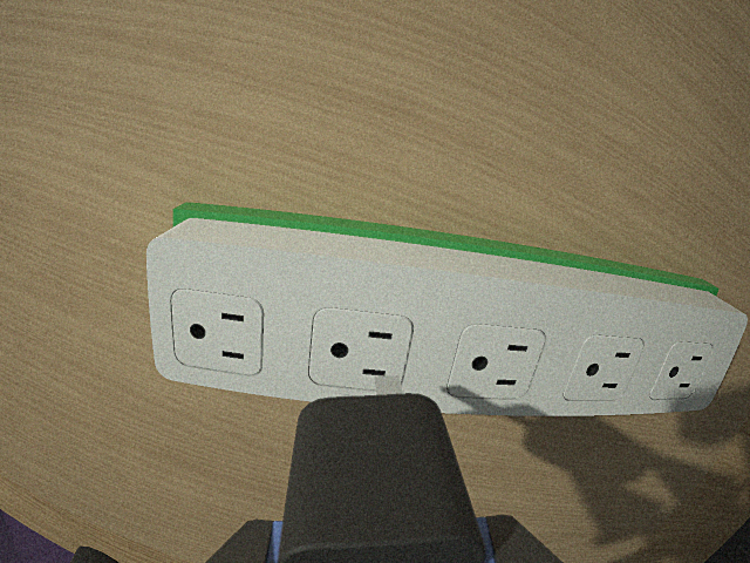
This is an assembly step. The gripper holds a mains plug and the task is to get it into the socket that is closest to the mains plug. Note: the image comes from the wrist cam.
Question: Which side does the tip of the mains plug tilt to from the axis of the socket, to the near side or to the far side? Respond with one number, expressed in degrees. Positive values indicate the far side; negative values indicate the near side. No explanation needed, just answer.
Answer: 2
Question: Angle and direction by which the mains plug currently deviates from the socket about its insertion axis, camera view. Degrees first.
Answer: 9° counterclockwise
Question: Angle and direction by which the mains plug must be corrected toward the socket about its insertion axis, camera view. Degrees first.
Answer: 9° clockwise
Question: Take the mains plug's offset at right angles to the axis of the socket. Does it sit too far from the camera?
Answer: Yes.
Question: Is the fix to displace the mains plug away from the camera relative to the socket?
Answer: No
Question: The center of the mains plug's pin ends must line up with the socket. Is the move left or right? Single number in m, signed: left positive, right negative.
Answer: 0.0017
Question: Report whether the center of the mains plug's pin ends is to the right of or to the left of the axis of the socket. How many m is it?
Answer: 0.0017 m right
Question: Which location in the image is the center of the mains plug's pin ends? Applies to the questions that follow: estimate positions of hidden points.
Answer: (367, 399)
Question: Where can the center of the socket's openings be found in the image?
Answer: (359, 352)
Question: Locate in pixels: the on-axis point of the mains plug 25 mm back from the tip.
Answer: (372, 463)
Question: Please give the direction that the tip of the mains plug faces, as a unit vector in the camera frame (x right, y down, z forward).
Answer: [-0.06, -0.32, 0.95]
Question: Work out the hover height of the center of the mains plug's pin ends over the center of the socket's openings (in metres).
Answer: 0.0157
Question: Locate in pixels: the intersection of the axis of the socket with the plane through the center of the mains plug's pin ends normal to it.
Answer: (360, 383)
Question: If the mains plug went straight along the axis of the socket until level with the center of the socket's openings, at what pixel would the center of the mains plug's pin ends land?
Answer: (366, 367)
